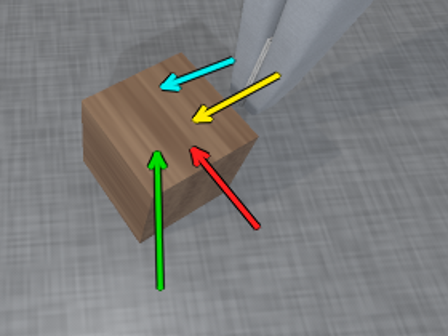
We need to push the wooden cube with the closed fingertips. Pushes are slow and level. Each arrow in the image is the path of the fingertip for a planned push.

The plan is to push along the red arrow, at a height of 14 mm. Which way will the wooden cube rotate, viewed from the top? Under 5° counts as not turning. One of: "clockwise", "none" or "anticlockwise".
anticlockwise
